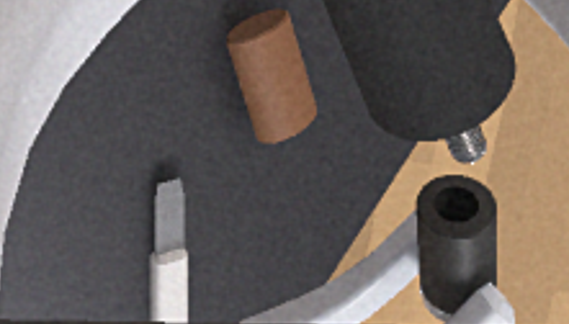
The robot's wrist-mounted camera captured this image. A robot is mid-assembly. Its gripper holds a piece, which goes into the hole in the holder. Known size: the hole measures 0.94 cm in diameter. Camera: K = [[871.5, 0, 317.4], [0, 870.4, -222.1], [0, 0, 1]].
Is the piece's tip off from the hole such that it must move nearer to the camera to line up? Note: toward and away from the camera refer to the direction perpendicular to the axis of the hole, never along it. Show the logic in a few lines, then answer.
Tip at [469, 148], hole at [456, 204]
Gap along the axis ≈ 11.7 mm
Pushed straight in, it lands at [469, 192]
Its miss has a component of 12.4 px further from the camera
Scale that way ≈ 3.8 px/mm
Offset = 12.4 / 3.8 = 3.3 mm
So: yes
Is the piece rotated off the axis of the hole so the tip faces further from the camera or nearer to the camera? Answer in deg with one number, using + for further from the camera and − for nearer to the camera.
6
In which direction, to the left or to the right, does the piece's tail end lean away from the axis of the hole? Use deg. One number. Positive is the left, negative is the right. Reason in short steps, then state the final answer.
Tip at [469, 148]
30 mm back along its center line: [424, 42]
If it were straight, that would be at [467, 27]
The difference has a component of 43.3 px to the left
At about 5.2 px/mm, that's 43.3 / 5.2 = 8.3 mm
Its tail end leans asin(8.3 / 30) = 16° that way, so its tip points to the right
So: 16
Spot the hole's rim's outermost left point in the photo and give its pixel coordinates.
[433, 202]
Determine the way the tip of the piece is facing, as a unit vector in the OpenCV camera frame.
[0.36, 0.85, 0.38]
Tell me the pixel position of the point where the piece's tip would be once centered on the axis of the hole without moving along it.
[455, 160]
